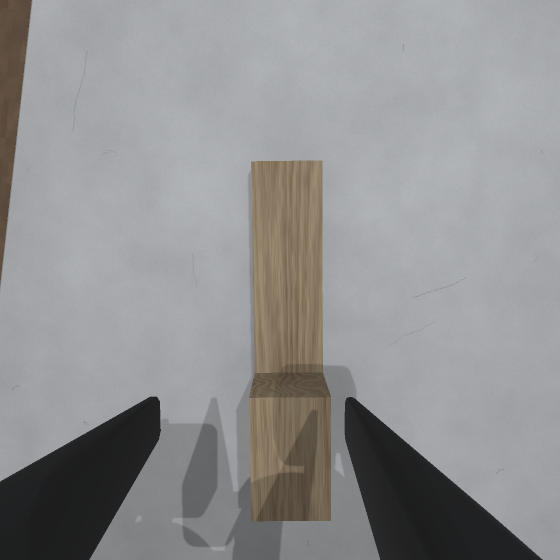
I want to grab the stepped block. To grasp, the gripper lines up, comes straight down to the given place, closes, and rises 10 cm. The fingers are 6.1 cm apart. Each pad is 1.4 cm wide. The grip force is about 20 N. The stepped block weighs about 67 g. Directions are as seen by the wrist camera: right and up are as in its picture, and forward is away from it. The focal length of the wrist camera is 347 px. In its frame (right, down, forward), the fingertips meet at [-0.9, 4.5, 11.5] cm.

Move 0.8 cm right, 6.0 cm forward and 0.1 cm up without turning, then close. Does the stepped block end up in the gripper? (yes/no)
yes

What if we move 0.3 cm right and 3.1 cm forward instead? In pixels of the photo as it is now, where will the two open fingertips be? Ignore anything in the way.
[191, 387] and [337, 388]
